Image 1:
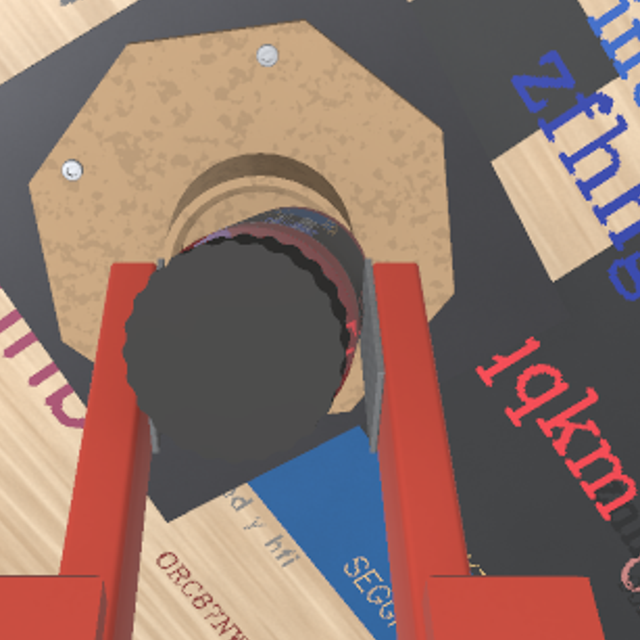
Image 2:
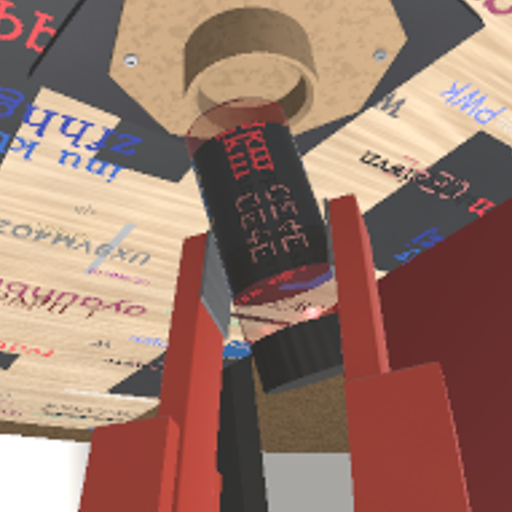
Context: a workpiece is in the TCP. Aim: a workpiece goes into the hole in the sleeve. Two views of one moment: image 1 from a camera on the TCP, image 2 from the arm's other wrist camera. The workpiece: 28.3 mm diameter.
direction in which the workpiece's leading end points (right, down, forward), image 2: [-0.30, -0.90, 0.31]
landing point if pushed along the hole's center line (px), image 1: (293, 272)
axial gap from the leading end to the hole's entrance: 5 mm
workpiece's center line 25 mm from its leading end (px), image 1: (278, 300)
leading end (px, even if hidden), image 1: (294, 282)
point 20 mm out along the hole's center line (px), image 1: (259, 312)
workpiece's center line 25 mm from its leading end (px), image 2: (259, 202)

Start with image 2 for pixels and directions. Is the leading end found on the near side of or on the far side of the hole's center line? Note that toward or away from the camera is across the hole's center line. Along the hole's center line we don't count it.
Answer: far side
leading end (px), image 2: (233, 122)

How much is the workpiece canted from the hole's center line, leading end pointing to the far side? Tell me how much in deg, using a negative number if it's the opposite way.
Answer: -10.6

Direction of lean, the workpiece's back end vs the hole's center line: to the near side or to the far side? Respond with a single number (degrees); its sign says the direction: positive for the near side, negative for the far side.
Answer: -10.6
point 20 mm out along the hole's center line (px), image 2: (260, 158)

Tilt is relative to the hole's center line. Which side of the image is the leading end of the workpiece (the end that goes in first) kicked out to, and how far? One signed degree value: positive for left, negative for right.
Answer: 10.8°

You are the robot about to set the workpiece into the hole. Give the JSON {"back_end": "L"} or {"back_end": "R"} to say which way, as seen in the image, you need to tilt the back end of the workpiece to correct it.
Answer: {"back_end": "L"}
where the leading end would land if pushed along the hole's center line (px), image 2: (231, 108)
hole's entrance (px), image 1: (260, 273)
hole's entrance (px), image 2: (252, 101)
